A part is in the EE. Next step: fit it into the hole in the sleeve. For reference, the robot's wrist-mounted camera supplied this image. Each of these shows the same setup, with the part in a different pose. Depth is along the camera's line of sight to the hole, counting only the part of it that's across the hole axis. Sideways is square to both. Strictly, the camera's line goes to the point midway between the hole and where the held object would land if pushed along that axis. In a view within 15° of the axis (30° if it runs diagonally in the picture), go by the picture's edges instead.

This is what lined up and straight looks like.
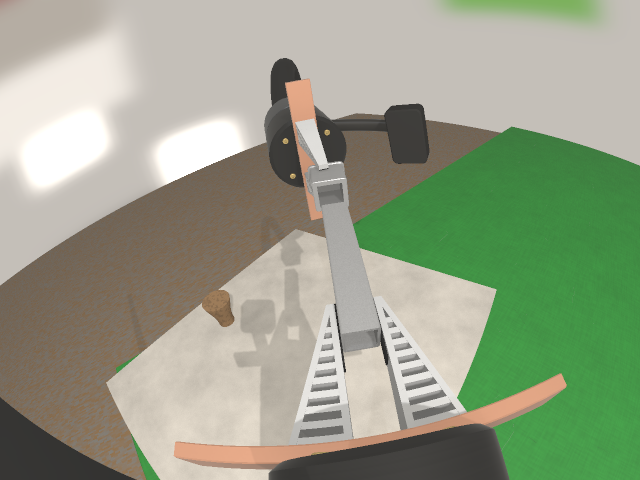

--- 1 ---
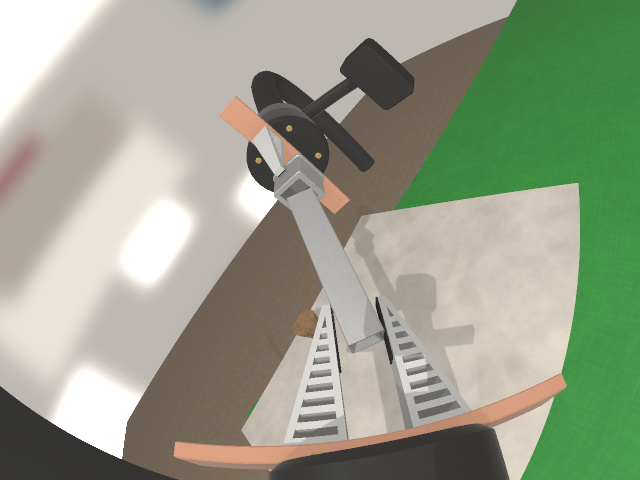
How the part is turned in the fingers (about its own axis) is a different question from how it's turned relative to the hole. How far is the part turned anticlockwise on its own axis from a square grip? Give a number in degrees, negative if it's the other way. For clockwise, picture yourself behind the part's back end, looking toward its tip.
6.3
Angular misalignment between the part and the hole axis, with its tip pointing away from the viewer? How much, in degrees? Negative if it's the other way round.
-10.5
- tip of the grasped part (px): (302, 201)
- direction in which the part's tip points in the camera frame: [-0.33, -0.72, 0.60]

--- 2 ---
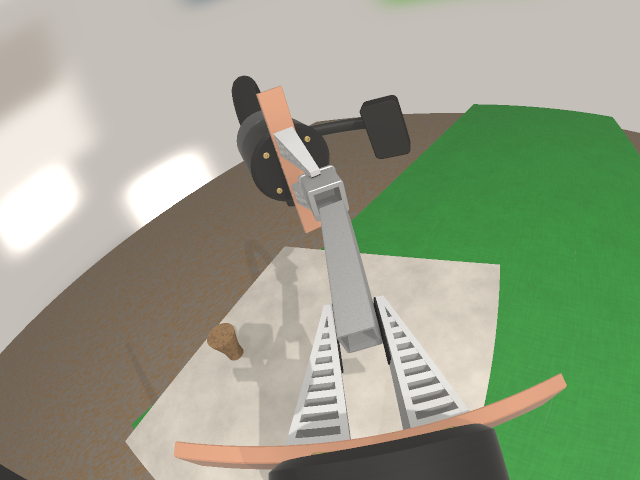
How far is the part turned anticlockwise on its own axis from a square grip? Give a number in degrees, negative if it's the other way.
14.1
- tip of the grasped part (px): (334, 213)
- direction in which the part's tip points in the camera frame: [-0.08, -0.63, 0.77]

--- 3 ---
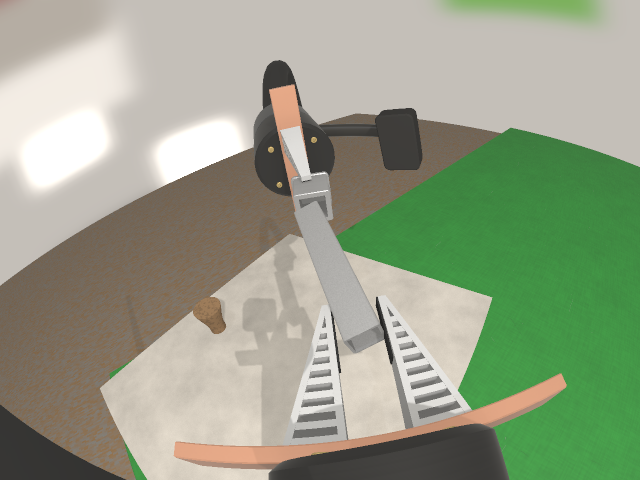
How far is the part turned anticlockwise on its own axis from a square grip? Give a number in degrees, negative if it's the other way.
15.5
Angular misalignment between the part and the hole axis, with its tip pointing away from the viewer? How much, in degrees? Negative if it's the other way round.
-1.6
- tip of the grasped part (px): (310, 215)
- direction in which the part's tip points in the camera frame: [-0.28, -0.62, 0.73]

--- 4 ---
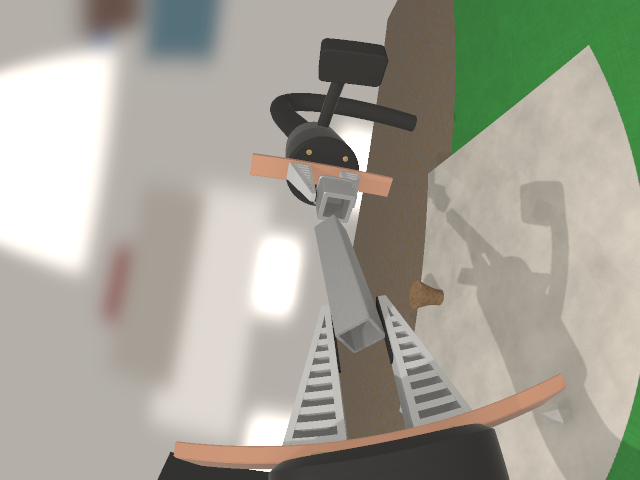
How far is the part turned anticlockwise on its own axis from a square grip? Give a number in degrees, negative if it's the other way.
25.9
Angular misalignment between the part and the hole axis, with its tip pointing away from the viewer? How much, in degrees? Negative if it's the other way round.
8.8
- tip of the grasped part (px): (330, 229)
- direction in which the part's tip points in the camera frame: [-0.11, -0.50, 0.86]

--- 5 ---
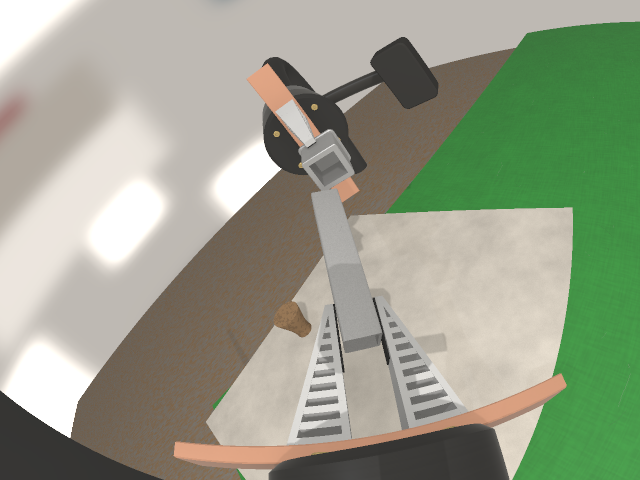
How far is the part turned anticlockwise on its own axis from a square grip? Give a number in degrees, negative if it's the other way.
-0.3
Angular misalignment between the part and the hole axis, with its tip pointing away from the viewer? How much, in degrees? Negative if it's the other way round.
-9.6
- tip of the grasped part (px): (325, 200)
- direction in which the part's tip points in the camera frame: [-0.16, -0.74, 0.65]

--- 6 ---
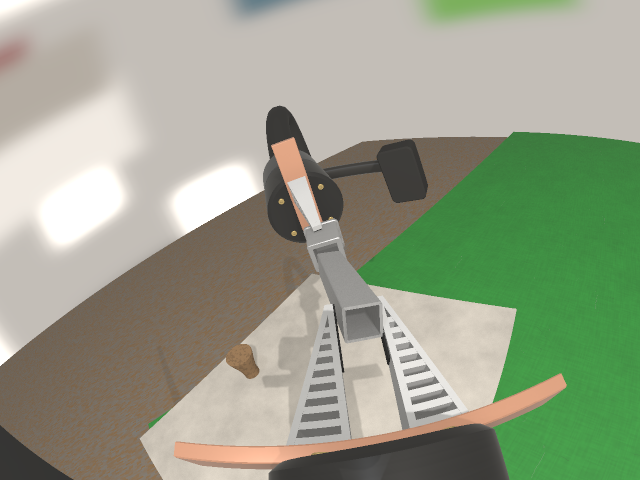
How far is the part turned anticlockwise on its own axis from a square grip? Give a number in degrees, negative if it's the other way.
-2.7
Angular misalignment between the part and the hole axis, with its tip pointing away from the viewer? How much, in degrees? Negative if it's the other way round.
21.1
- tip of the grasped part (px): (329, 263)
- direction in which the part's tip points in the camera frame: [-0.11, -0.18, 0.98]

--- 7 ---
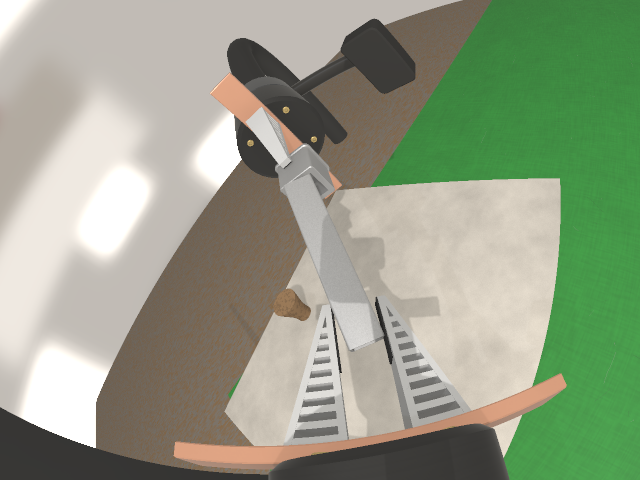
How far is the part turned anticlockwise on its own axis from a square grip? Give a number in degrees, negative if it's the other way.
7.0
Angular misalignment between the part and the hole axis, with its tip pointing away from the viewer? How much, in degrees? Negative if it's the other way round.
-14.0
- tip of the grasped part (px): (300, 187)
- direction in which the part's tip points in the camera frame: [-0.35, -0.82, 0.46]
